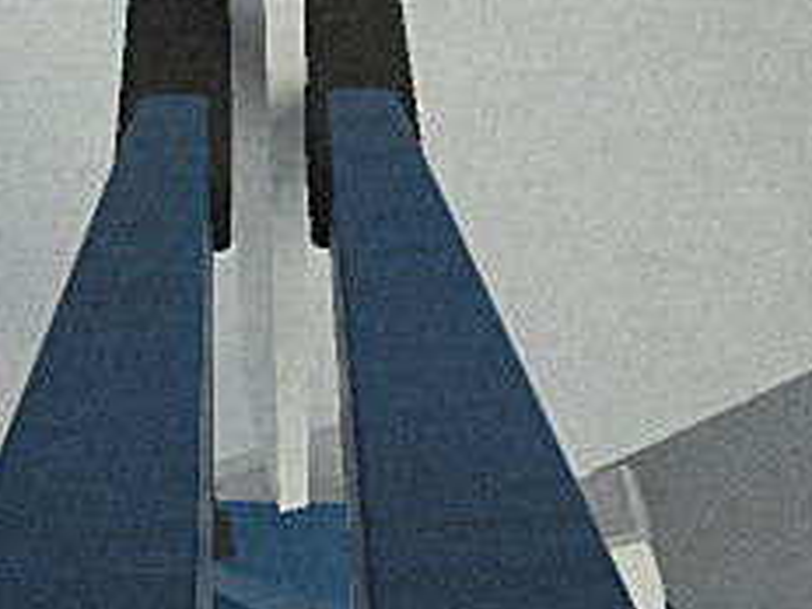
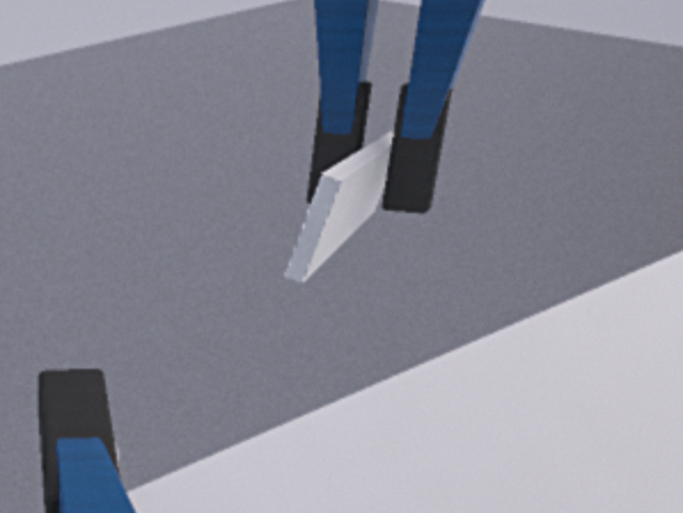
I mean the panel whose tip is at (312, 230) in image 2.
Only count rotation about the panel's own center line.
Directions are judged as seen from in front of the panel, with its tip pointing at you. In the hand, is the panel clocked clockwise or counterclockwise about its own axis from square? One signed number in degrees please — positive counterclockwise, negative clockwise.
-13.1
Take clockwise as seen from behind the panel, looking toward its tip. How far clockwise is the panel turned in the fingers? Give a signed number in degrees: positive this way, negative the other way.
-13.1
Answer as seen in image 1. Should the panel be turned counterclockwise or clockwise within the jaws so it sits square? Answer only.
Clockwise
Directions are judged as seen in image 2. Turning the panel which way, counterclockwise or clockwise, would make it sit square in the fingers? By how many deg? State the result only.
Counterclockwise, 13.1°
